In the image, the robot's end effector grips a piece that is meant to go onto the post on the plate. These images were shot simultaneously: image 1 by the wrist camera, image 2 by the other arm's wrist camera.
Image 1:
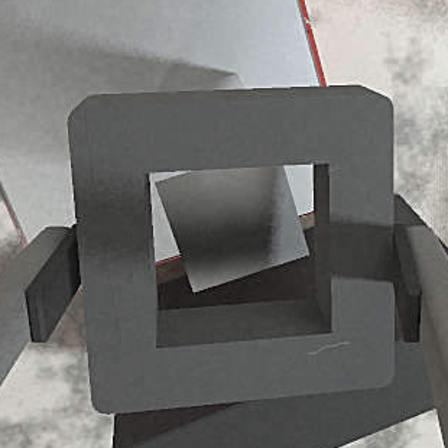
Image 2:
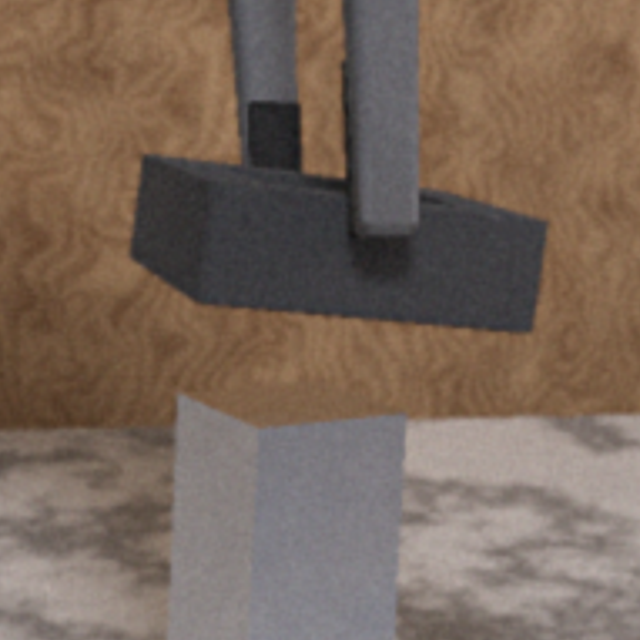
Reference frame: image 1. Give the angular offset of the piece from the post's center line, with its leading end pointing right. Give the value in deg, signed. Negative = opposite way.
0

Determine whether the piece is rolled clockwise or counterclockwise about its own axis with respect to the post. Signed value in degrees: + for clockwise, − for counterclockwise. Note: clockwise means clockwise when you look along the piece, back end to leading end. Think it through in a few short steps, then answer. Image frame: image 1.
Across its leading end, its midline runs from x=91, y=237 to x=371, y=219
Matched to the post, that would run from x=99, y=272 to x=366, y=186
So it's rolled about 15° clockwise
Answer: 15

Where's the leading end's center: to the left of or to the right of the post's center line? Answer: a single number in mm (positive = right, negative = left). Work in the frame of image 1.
-0.3

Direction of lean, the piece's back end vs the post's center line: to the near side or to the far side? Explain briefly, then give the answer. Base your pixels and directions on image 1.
If it were straight, the piece would be seen about 22° from end-on
It's seen about 16° from end-on
Its back end leans 22 - 16 = 6° to the near side, so its leading end points to the far side
Answer: Near side

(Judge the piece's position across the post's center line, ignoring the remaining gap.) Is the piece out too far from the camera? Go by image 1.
No

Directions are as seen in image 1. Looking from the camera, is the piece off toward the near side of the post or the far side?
Near side

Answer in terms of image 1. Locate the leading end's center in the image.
x=235, y=228

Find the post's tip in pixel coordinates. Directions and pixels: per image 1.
x=234, y=219

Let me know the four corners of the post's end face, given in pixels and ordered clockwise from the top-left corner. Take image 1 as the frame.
x=154, y=182, x=277, y=144, x=309, y=254, x=193, y=292

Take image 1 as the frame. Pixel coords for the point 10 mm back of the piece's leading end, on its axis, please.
x=239, y=247

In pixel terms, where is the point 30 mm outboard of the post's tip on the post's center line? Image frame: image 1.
x=256, y=298

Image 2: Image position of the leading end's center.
x=323, y=294

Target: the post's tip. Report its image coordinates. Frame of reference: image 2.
x=292, y=403

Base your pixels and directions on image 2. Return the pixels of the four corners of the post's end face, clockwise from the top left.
x=177, y=392, x=321, y=380, x=407, y=413, x=258, y=428

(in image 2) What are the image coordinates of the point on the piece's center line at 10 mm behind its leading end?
x=334, y=217

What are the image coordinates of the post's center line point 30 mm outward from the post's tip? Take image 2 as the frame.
x=303, y=167

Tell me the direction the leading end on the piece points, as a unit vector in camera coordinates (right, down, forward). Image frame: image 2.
[-0.15, 0.99, 0.06]

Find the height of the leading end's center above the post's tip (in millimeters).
13.7 mm

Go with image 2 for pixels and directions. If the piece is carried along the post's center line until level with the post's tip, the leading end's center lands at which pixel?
x=318, y=400

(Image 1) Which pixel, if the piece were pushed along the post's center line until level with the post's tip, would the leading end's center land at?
x=226, y=199

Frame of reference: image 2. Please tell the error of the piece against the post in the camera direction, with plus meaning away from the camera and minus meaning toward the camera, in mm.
+2.2 mm

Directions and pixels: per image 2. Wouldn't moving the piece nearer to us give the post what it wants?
Yes
